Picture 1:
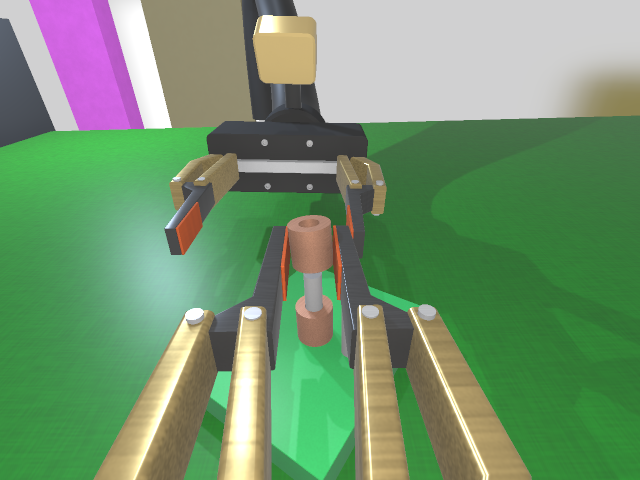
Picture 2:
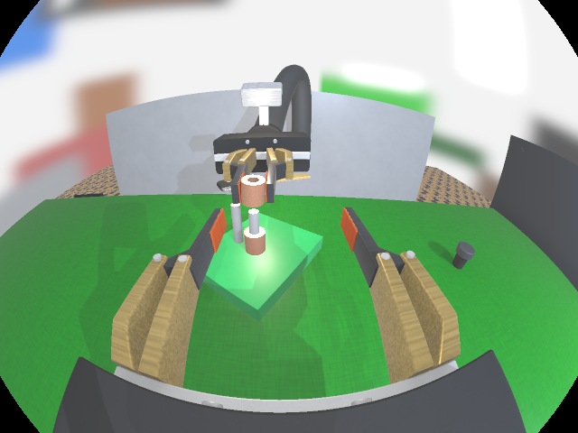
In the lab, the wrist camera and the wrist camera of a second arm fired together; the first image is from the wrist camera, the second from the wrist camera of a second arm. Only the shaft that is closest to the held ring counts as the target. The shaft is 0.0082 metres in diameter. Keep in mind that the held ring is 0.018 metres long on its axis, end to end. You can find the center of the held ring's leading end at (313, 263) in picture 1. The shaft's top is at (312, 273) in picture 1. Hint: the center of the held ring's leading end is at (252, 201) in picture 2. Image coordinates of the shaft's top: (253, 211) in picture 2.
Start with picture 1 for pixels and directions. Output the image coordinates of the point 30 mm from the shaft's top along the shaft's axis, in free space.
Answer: (309, 212)

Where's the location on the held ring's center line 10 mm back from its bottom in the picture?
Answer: (310, 242)

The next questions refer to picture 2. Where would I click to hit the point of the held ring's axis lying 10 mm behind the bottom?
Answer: (253, 190)

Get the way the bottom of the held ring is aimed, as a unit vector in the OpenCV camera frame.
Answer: [-0.10, 0.81, 0.57]

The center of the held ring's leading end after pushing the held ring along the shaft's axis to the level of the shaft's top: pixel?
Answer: (253, 209)

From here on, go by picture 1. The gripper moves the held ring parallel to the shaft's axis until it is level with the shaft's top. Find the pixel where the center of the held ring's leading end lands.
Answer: (313, 276)

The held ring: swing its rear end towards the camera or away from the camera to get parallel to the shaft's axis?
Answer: towards

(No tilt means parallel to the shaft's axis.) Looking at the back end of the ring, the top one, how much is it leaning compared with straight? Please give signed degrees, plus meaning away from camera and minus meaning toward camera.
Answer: +5°

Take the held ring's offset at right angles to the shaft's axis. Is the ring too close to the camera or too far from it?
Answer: Too close

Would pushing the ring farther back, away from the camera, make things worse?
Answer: No

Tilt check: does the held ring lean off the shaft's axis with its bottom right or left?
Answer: right

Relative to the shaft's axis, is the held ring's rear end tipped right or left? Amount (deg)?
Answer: 3° left
